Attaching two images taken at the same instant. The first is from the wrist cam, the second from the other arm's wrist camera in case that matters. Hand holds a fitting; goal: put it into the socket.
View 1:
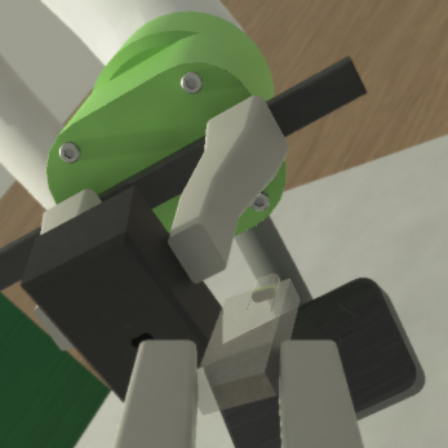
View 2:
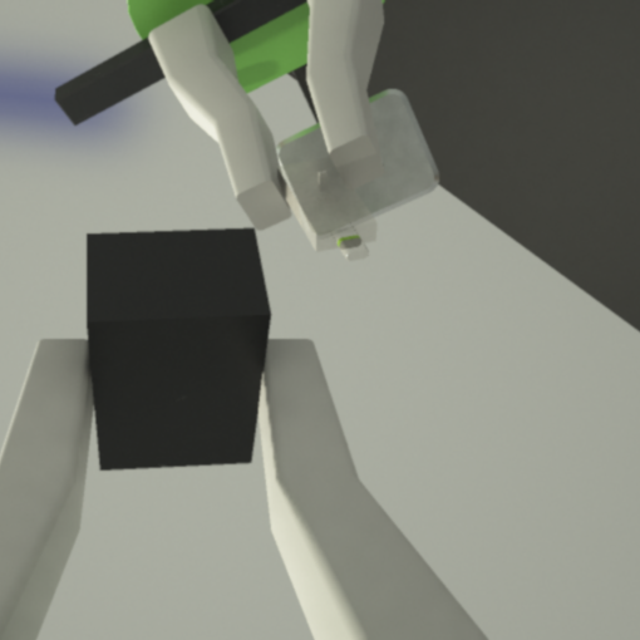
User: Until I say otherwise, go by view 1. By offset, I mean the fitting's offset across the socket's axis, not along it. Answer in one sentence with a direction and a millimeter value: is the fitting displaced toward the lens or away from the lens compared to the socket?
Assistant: It is displaced 23.3 mm toward the lens.
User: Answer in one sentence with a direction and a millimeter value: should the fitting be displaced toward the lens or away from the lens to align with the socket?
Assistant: It should be displaced 23.3 mm away from the lens.
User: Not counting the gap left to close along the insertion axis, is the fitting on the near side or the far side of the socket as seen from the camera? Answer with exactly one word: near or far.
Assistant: near
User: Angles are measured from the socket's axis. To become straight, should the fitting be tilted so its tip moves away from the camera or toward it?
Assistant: It should be tilted so its tip moves toward the camera.
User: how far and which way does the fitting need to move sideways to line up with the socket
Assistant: 19.1 mm left
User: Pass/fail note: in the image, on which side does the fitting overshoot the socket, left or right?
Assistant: Right
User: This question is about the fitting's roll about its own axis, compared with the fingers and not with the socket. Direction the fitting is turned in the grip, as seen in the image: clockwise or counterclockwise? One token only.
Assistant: counterclockwise
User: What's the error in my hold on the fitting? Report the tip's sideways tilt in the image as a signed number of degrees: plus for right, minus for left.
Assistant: 11°
